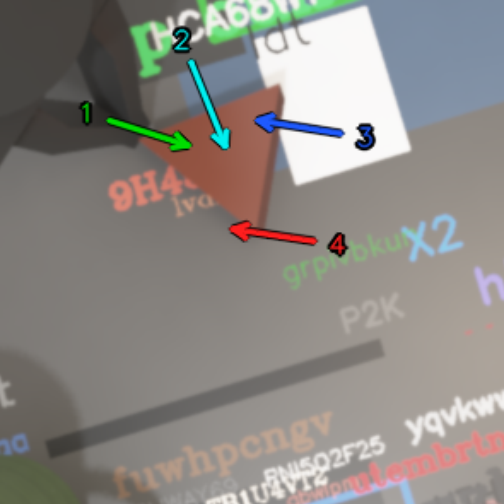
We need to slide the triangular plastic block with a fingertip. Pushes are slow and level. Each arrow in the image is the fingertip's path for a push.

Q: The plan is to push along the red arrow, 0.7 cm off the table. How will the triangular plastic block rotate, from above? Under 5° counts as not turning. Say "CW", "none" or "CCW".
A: CW
